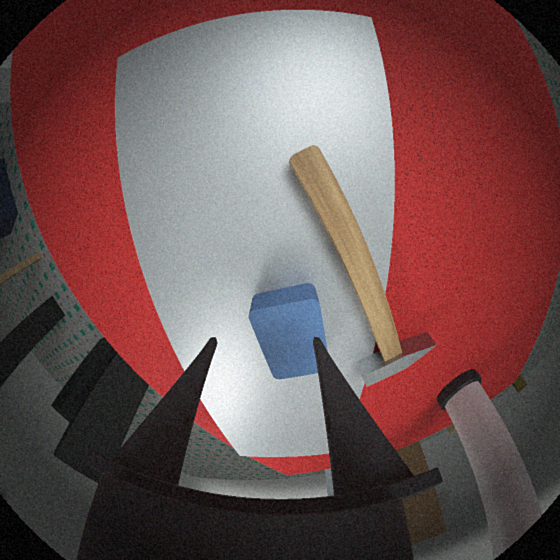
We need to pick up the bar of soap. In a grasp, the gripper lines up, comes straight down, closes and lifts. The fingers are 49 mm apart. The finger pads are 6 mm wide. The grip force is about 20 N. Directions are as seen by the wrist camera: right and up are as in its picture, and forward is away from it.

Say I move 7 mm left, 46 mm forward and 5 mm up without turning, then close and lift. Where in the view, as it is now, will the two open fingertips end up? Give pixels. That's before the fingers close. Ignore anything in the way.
[225, 315] and [293, 315]

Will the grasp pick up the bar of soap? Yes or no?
No
